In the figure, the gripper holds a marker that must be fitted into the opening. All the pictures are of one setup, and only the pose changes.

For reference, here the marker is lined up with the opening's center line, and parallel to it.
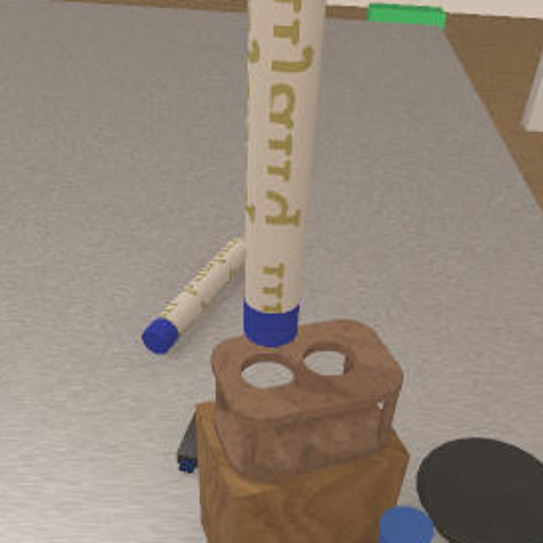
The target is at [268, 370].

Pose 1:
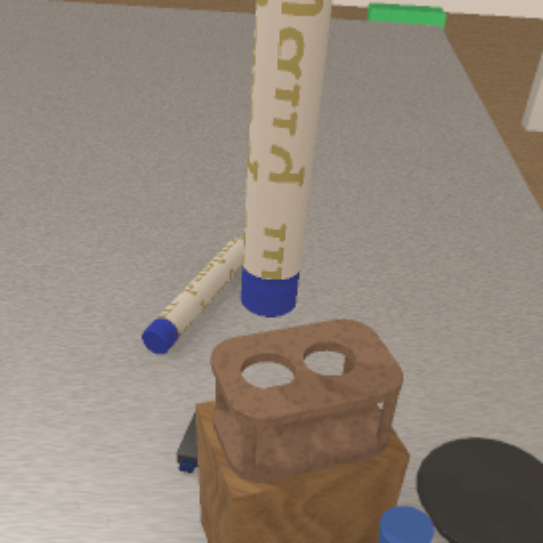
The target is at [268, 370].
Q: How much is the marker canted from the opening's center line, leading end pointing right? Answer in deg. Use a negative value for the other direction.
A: -2
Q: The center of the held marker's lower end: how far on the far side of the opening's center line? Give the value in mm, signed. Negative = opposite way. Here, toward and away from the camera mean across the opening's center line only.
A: 1.3
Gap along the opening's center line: 28.3 mm

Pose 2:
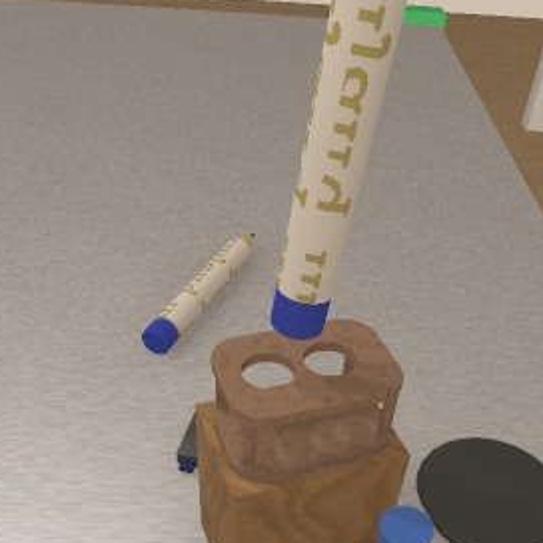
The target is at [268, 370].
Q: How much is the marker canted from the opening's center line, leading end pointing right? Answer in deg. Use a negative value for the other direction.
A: -7
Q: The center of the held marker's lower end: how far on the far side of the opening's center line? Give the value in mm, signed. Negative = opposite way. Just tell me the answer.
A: 1.2
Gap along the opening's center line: 19.6 mm
